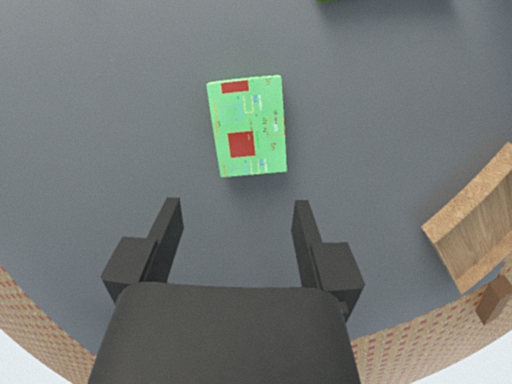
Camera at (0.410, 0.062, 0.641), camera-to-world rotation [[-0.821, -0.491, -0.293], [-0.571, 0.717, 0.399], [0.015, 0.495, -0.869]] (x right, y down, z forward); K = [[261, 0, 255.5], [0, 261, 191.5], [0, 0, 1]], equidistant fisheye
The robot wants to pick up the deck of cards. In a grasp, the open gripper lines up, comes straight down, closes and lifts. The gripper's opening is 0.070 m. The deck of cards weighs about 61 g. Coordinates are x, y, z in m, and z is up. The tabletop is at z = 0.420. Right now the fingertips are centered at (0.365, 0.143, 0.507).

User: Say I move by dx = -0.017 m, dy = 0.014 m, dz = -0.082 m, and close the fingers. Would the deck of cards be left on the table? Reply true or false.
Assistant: true

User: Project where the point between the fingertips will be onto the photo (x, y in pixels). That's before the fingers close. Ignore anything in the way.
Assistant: (248, 182)

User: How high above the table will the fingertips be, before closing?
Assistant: 0.005 m
